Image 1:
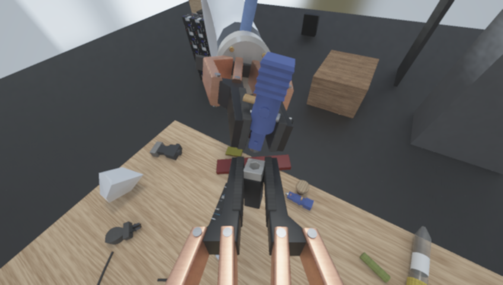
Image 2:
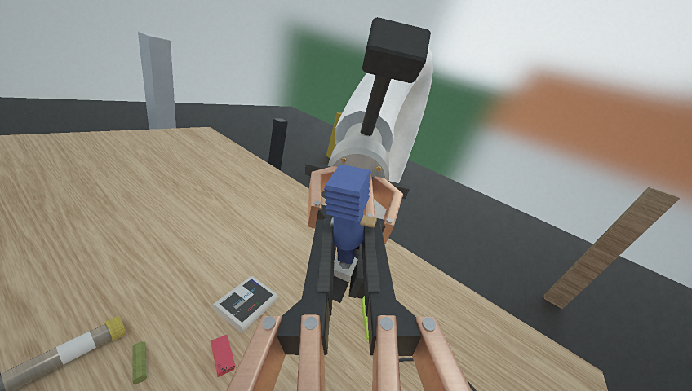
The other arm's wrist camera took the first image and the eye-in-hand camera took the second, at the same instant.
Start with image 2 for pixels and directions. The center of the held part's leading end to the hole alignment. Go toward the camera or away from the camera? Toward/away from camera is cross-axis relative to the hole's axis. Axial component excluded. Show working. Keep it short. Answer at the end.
Image 2: tip at (348, 258), hole at (345, 263)
Image 1: tip at (254, 149), hole at (254, 165)
Let g be the gap along the axis, d the offset away from image 2's camera, and s the offset to the right in image 2
s ≈ 1.0 mm
In image 2 it looks 3.0 mm out along the axis: 0.53 g + 0.85 d - 0.01 s = 3.0
In image 1 it looks 10.7 mm out along the axis: 0.73 g - 0.67 d + 0.08 s = 10.7
Solving: g = 11.3 mm, d = -3.5 mm
Answer: Away

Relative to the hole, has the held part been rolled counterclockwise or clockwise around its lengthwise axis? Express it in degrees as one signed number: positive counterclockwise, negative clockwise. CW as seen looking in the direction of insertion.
2

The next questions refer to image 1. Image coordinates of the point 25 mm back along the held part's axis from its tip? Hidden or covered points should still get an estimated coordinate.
(263, 117)

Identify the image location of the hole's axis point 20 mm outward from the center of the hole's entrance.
(255, 141)

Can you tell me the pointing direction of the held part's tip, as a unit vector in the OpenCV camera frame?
[-0.20, 0.76, 0.62]

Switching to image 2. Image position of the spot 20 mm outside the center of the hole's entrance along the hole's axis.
(351, 244)

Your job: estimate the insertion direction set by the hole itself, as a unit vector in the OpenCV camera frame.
[-0.17, 0.70, 0.69]

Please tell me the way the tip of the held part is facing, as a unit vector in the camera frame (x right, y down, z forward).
[0.01, 0.76, 0.65]

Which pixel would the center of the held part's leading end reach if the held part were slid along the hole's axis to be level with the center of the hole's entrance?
(345, 268)

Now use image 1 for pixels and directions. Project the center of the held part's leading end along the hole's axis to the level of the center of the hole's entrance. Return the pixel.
(254, 162)

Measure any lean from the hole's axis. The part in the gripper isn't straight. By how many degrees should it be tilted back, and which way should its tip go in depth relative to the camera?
3°, tip toward the camera
